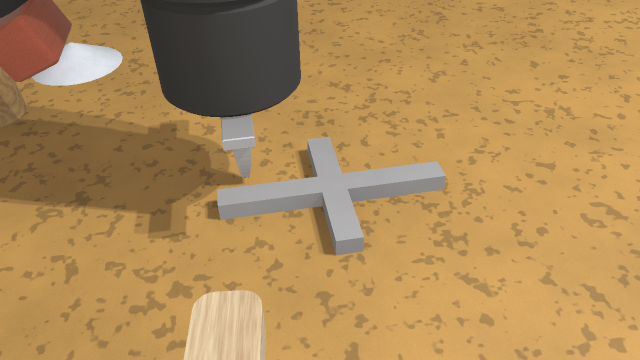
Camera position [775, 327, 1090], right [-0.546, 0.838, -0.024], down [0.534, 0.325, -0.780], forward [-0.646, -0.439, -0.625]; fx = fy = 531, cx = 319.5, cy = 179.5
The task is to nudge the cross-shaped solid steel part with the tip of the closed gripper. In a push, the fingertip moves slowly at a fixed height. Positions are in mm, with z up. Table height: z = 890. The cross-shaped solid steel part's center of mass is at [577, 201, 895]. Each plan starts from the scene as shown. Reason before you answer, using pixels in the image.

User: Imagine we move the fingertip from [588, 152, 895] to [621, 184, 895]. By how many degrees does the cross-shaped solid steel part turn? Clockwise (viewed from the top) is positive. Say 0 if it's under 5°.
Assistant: Center of mass: [332, 189]
Path: [254, 172] to [262, 223]
Looking along the push, its line passes 42 mm right of the center of mass.
Pushing on the right turns it counterclockwise.
Answer: -25

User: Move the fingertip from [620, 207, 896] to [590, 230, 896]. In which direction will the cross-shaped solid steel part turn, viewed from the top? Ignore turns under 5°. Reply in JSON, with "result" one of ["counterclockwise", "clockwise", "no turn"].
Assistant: Center of mass: [332, 189]
Path: [298, 237] to [365, 220]
Looking along the push, its line passes 31 mm right of the center of mass.
Pushing on the right turns it counterclockwise.
Answer: {"result": "counterclockwise"}

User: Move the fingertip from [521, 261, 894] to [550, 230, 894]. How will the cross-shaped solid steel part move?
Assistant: Center of mass: [332, 189]
Path: [468, 172] to [399, 182]
The line of the push goes through the center of mass.
That leaves almost no lever to turn it.
Answer: It slides along with almost no turn.

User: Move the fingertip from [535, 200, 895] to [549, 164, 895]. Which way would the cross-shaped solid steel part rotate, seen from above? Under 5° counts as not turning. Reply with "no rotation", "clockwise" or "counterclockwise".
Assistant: Center of mass: [332, 189]
Path: [366, 151] to [306, 145]
Looking along the push, its line passes 40 mm right of the center of mass.
Pushing on the right turns it counterclockwise.
Answer: counterclockwise

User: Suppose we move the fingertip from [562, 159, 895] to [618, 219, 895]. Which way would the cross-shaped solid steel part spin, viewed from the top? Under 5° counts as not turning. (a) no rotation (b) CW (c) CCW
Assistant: Center of mass: [332, 189]
Path: [288, 154] to [319, 244]
Looking along the push, its line passes 18 mm right of the center of mass.
Pushing on the right turns it counterclockwise.
Answer: c
